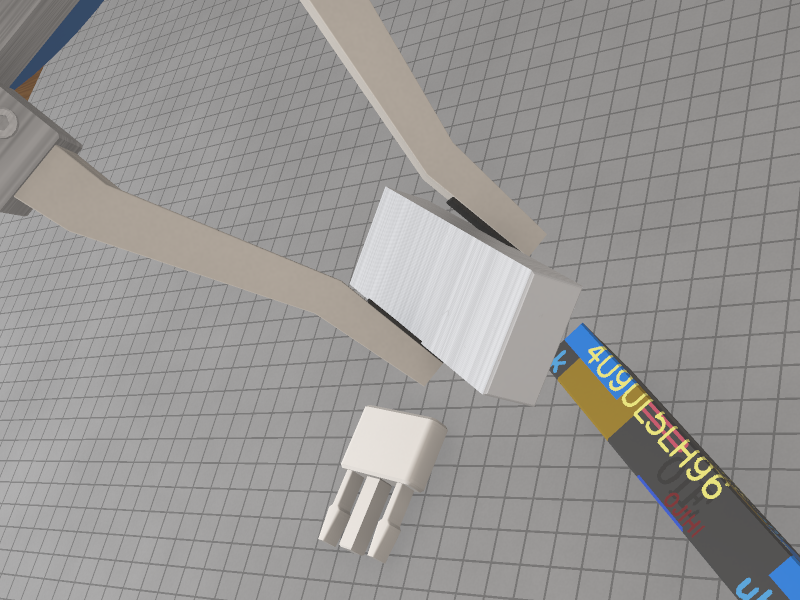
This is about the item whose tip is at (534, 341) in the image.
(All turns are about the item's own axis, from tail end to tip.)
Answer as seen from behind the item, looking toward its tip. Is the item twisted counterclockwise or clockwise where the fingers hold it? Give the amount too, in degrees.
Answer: clockwise, 20.9°
